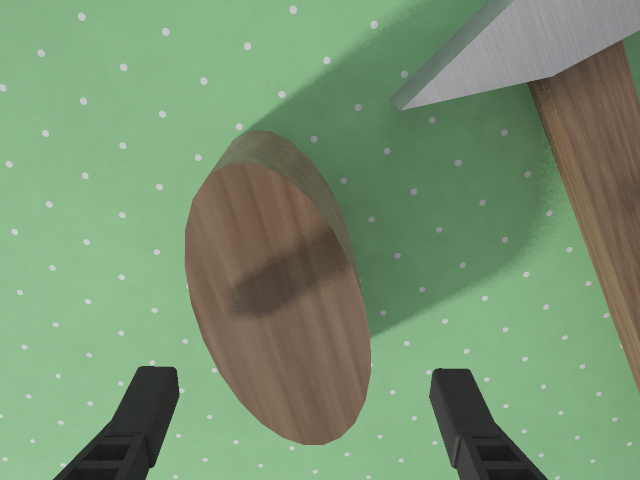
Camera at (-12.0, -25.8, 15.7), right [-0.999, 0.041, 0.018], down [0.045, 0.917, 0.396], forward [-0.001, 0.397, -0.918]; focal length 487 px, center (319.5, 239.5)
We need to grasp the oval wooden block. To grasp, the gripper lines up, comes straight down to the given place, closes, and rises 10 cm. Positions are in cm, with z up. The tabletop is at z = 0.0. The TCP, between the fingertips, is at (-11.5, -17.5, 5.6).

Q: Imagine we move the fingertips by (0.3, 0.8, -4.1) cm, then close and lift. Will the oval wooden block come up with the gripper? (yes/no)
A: yes
